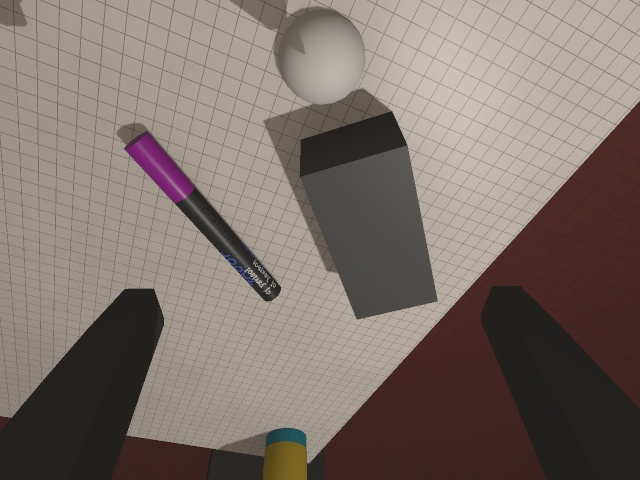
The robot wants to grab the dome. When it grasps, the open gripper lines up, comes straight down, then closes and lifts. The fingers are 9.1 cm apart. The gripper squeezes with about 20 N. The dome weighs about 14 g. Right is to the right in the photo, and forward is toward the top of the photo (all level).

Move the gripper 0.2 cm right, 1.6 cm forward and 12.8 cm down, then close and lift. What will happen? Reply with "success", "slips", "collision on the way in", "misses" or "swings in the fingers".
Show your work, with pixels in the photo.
Open fingertips: [229, 90] and [410, 91]
Their height above the table: 1.5 cm
Way in: clear.
The fingers overlap it by 0.7 cm from their tips.
They meet a corner or a slope.
That's too steep for friction to hold.
Answer: slips
